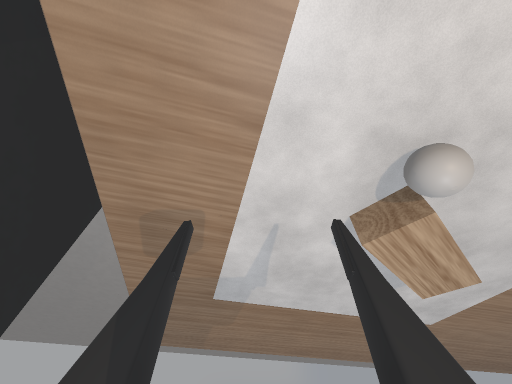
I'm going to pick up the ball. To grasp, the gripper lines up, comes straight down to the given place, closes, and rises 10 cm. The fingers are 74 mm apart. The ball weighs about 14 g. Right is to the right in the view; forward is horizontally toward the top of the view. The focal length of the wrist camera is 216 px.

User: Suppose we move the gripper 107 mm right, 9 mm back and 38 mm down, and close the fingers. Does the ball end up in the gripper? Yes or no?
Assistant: No

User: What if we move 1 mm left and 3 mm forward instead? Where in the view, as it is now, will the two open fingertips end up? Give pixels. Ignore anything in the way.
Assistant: (189, 220) and (330, 218)

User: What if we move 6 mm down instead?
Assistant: (194, 216) and (329, 215)

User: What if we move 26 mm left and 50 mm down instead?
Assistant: (172, 170) and (276, 169)

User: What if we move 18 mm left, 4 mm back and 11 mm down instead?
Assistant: (167, 214) and (294, 213)
